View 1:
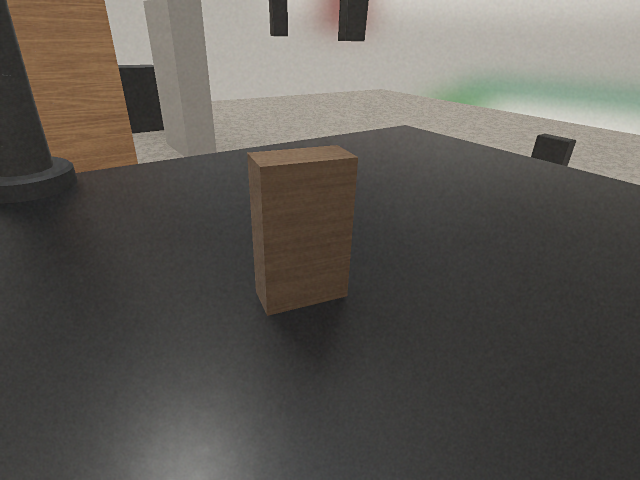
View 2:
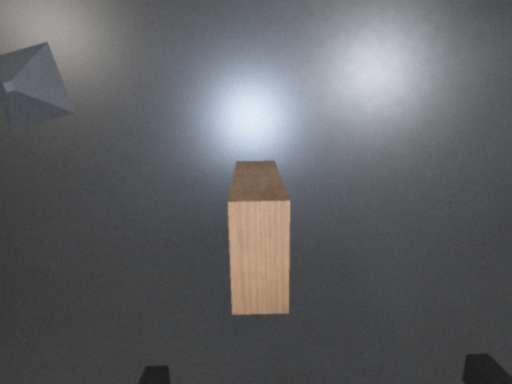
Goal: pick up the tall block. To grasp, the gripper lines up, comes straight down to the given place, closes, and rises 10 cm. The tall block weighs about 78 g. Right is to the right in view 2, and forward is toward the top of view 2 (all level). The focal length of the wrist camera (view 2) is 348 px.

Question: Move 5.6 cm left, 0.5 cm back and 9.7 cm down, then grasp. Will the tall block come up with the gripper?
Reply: No

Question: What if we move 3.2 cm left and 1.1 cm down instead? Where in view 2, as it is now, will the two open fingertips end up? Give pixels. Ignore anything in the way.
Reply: (77, 353) and (346, 343)

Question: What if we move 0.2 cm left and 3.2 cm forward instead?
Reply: (153, 280) and (474, 268)

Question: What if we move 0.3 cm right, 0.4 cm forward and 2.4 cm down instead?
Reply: (194, 314) and (435, 306)

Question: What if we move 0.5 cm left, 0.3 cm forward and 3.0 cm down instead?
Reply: (174, 310) and (405, 301)

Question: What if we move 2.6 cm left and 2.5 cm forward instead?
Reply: (68, 304) and (385, 292)

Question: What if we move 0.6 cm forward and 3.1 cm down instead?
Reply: (187, 300) and (417, 292)
